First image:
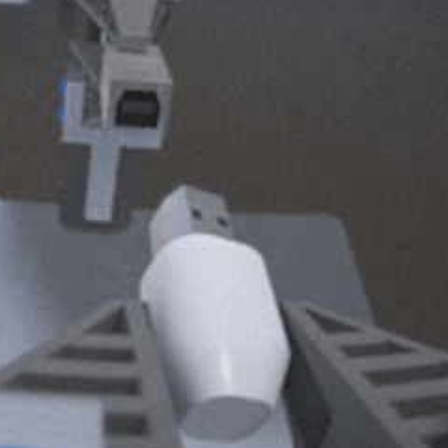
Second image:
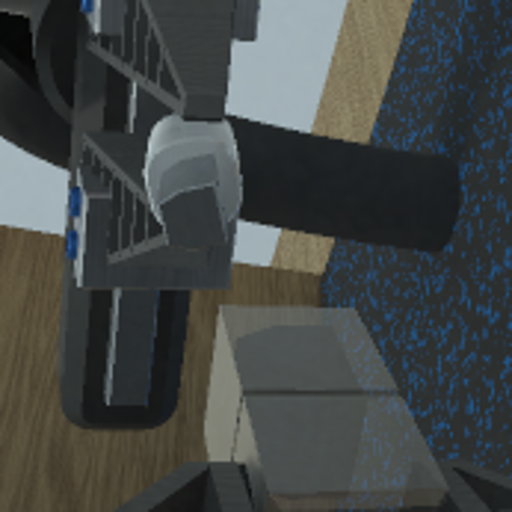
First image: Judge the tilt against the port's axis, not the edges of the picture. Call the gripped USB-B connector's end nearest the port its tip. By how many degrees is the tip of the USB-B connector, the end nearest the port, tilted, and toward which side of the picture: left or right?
2° to the right

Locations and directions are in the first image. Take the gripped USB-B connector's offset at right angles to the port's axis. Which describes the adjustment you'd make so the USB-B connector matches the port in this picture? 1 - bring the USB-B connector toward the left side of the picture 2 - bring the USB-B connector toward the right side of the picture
1

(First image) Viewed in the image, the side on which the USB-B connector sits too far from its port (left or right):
Right

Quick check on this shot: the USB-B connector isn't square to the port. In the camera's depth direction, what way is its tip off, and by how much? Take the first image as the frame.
Toward the camera, 6°

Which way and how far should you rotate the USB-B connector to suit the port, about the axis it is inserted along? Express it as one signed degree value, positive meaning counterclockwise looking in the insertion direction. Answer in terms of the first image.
+17°

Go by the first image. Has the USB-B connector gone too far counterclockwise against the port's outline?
No

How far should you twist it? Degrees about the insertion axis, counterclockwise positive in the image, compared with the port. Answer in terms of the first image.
+17

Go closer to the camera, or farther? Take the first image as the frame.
Farther.

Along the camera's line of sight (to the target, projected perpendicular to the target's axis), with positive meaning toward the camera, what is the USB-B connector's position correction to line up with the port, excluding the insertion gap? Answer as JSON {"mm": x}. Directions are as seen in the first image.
{"mm": -2}
